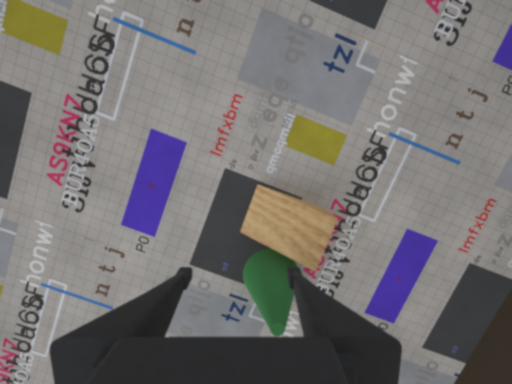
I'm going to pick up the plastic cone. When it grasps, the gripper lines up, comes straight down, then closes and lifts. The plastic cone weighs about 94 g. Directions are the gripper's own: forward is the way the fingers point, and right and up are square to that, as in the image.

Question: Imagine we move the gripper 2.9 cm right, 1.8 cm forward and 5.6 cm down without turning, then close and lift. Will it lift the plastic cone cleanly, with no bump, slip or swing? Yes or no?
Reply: Yes
